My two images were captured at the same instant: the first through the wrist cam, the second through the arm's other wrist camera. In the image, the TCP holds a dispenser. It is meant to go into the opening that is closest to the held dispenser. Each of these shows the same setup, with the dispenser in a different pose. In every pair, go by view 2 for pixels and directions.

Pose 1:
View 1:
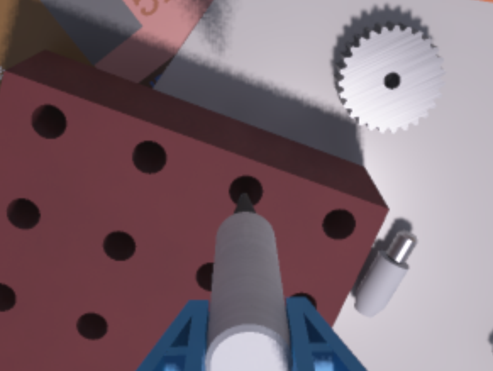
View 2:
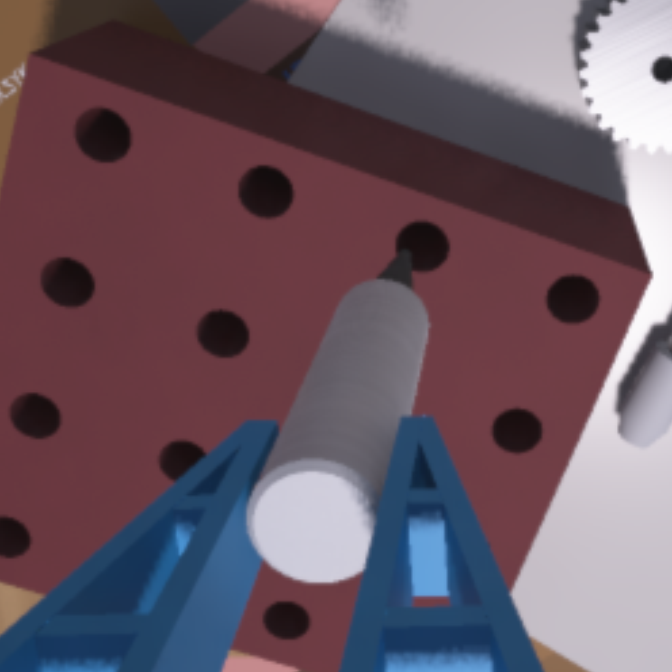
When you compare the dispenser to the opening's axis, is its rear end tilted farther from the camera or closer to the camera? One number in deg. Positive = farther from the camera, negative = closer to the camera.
-3
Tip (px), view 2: [404, 254]
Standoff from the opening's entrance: 30.0 mm

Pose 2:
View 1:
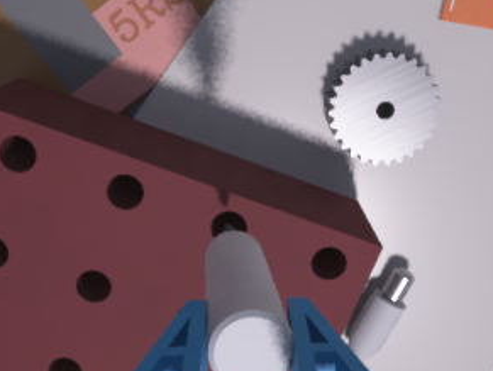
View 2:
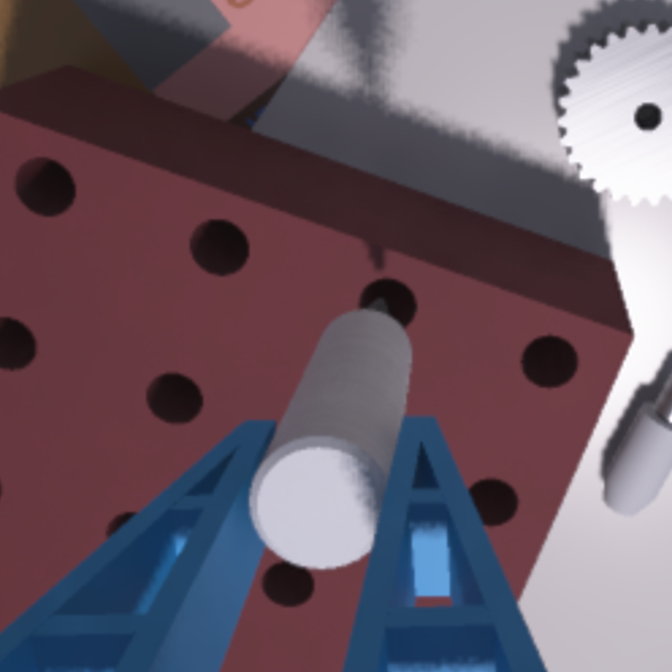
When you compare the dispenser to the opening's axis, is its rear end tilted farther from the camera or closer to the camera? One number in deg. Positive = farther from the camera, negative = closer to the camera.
-8
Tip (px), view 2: [380, 303]
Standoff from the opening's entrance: 10.8 mm

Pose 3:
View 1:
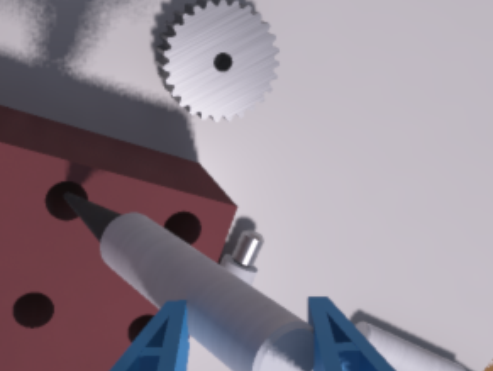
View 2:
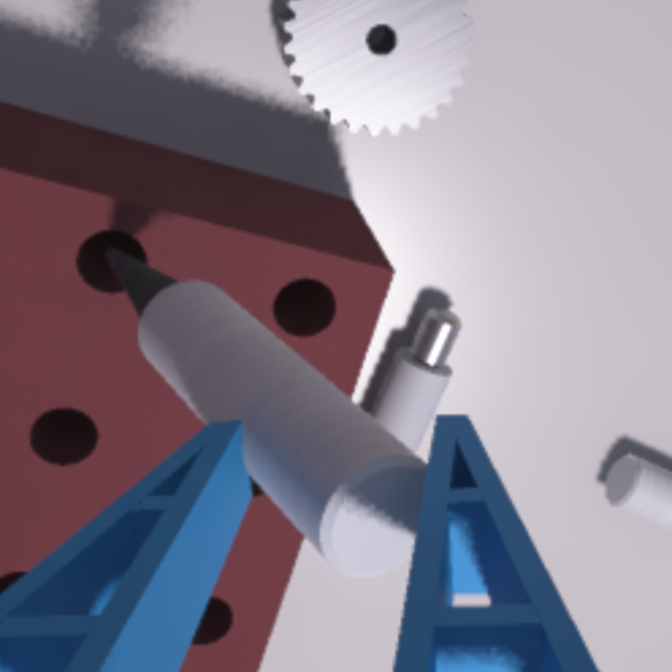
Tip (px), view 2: [112, 253]
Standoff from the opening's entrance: 0.5 mm
